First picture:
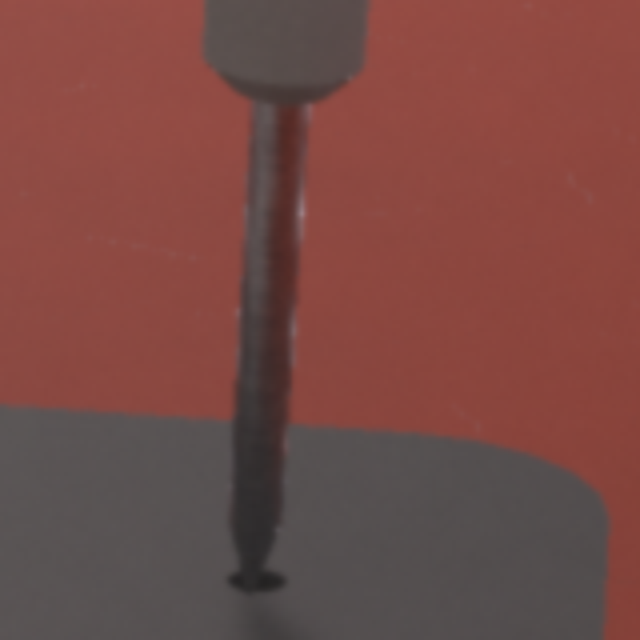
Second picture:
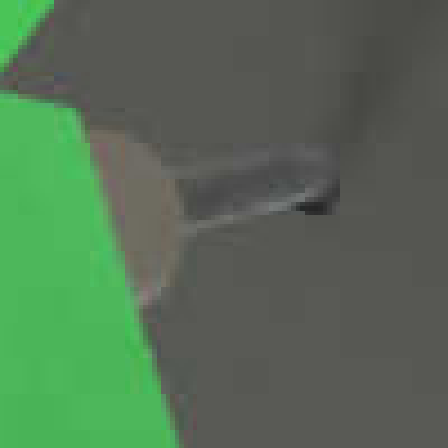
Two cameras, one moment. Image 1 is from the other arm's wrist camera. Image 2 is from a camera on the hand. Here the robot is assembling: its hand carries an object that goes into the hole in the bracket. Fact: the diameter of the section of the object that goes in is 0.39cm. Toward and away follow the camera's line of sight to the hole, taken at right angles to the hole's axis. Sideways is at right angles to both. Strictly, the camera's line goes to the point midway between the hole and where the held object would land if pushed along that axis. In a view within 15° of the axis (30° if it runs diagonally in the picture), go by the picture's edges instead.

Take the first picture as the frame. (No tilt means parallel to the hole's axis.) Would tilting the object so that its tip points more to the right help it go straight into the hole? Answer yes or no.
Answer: yes
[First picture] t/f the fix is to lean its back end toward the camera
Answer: false
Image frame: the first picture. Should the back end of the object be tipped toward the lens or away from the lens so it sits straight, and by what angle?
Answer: Away from the lens, 5°
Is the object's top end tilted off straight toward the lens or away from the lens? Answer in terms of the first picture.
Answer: Toward the lens, 5 degrees.
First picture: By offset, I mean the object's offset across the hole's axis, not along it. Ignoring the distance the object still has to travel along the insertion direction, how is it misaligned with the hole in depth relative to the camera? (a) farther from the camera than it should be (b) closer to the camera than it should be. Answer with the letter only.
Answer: b
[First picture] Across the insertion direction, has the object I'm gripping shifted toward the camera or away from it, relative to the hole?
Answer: It has shifted toward the camera.
